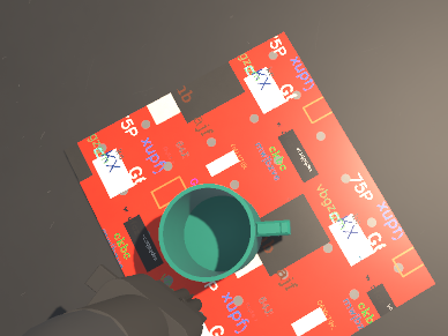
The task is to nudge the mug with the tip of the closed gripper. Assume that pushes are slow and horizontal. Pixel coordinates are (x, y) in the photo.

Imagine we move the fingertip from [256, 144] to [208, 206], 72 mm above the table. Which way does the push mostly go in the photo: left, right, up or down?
down

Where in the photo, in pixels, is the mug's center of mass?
[222, 232]

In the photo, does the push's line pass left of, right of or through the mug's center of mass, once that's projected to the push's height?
Left of it

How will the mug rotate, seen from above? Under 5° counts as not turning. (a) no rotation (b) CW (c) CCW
c
